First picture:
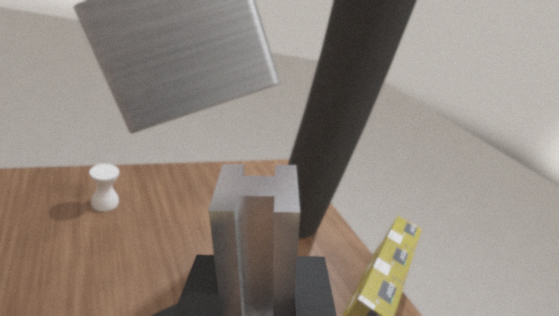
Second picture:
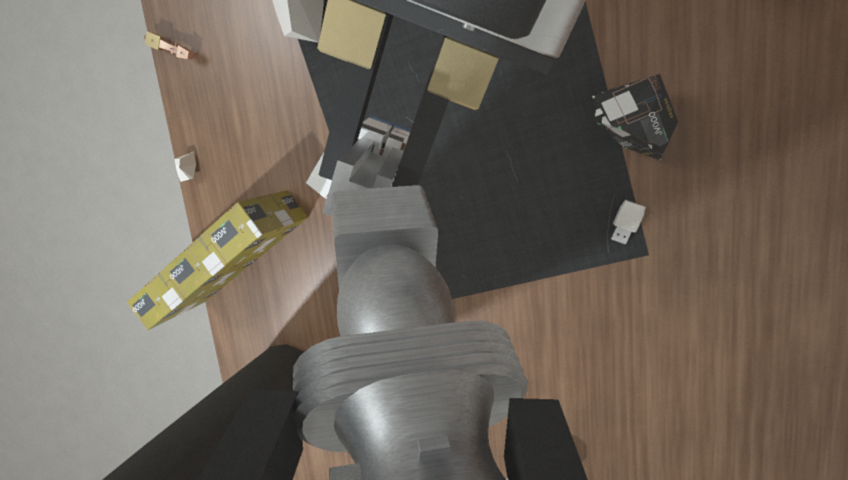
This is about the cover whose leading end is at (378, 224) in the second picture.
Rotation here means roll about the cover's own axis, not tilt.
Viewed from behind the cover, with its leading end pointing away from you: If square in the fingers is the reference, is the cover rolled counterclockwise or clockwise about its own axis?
Clockwise
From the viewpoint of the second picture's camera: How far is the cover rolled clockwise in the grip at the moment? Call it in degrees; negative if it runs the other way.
2
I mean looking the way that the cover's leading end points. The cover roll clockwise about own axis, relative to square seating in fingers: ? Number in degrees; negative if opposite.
2
